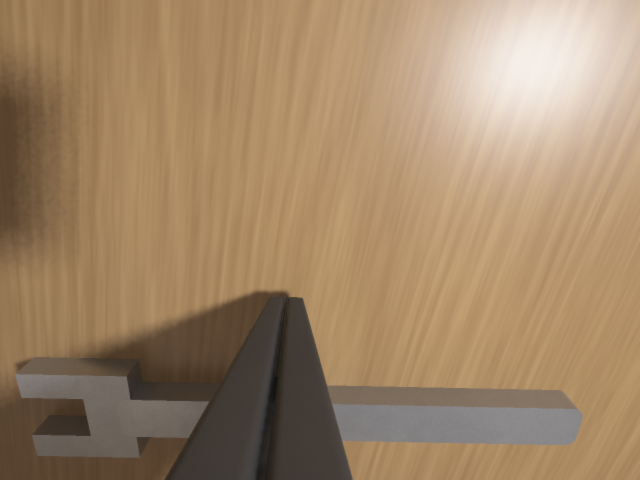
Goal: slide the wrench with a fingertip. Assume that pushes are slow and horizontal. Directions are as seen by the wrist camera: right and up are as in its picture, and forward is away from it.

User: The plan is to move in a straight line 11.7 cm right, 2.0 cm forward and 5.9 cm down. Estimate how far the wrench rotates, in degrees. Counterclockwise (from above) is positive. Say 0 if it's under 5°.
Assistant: -11

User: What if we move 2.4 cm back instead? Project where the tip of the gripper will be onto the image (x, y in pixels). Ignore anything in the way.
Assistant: (279, 328)
